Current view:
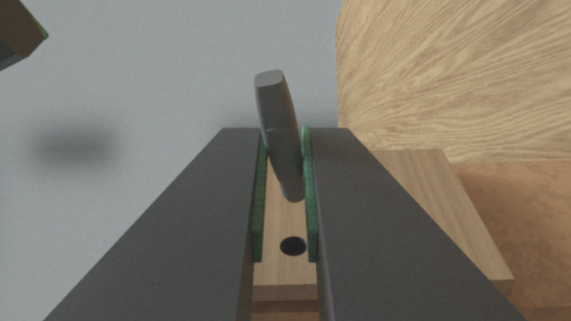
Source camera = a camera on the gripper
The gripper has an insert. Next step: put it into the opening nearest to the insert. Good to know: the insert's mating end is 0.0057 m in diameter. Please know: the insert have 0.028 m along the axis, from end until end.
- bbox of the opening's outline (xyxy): [280, 237, 306, 255]
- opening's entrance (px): (293, 246)
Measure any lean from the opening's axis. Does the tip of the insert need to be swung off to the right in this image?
No.
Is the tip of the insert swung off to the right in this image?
Yes.
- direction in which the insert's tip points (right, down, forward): [0.20, 0.86, 0.47]
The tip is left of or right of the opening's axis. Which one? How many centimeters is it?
right, 0.09 cm
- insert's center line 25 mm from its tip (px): (271, 93)
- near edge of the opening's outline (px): (294, 255)
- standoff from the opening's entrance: 1.58 cm
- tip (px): (296, 197)
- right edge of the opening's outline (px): (306, 245)
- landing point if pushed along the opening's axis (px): (297, 251)
